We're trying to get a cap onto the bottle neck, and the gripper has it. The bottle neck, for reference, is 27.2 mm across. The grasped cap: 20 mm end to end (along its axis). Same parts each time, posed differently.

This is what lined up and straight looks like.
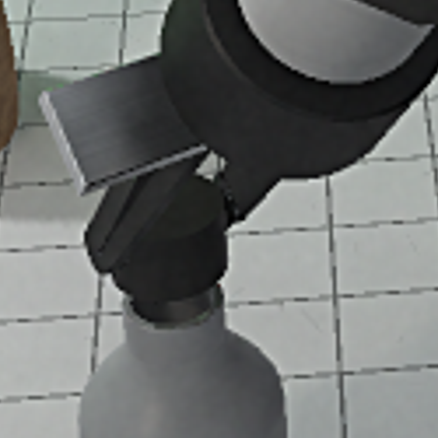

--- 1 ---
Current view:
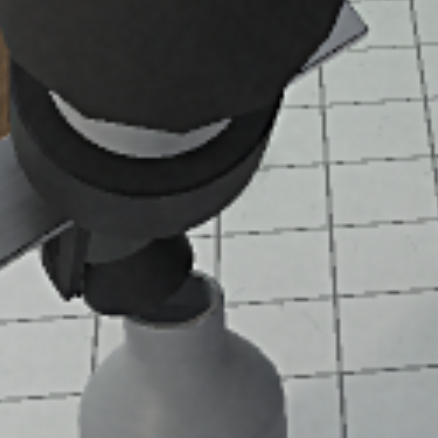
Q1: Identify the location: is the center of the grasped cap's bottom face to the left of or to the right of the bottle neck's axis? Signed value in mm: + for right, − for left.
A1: -8.5
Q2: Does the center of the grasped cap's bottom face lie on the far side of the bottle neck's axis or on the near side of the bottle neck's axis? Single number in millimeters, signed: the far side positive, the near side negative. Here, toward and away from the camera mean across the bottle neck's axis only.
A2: -0.3

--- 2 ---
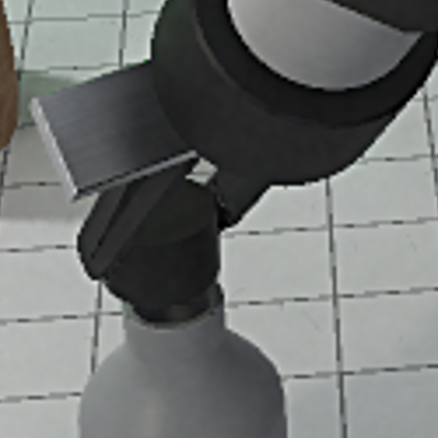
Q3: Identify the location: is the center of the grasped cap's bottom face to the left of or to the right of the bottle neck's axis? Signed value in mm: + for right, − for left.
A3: -2.1
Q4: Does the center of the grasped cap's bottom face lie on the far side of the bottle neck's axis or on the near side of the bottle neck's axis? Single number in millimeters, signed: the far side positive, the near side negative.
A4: 0.9

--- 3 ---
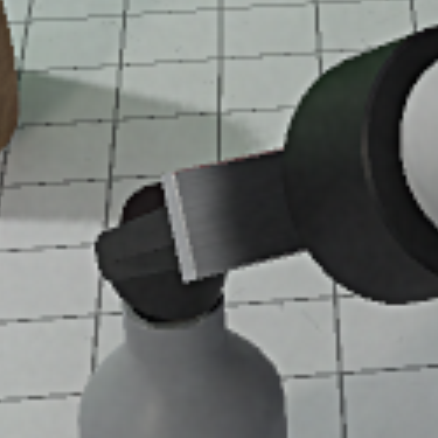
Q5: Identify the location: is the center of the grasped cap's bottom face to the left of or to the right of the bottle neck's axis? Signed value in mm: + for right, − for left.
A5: -1.3
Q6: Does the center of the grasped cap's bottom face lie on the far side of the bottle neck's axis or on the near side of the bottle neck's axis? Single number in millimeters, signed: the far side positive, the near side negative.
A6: 2.5
